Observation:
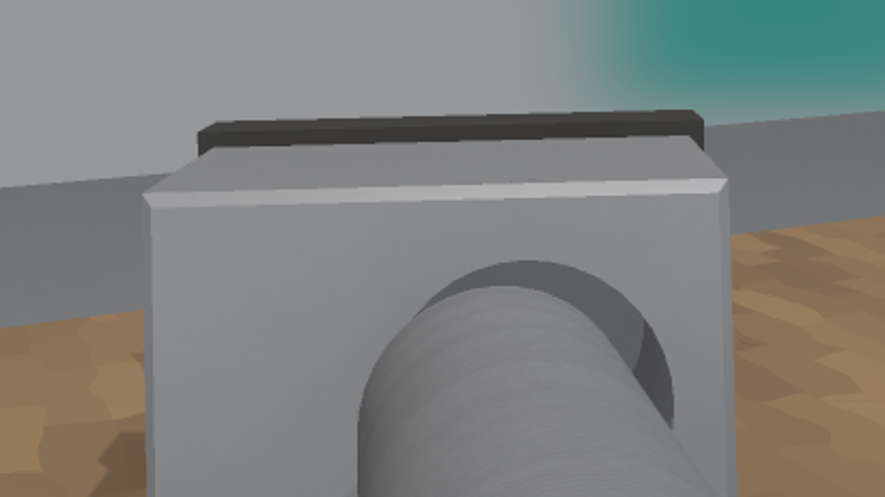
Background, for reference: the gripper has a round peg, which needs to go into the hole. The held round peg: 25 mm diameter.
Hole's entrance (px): (528, 406)
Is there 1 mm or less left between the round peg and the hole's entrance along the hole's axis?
No
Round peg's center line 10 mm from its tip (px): (512, 471)
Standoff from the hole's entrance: 8.8 mm
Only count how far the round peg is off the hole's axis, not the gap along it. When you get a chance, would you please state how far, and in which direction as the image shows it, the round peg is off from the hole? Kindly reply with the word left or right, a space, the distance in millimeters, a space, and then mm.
left 2.8 mm
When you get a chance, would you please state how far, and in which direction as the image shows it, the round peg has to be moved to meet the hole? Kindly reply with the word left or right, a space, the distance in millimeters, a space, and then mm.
right 2.8 mm
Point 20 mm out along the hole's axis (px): (530, 495)
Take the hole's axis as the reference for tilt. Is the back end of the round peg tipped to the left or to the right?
right
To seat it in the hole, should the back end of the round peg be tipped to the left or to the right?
left
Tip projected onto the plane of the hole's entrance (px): (499, 392)
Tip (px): (497, 426)
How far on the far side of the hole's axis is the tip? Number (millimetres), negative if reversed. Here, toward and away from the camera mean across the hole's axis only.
-1.3
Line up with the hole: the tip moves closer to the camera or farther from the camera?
Farther
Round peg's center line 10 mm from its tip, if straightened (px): (496, 472)
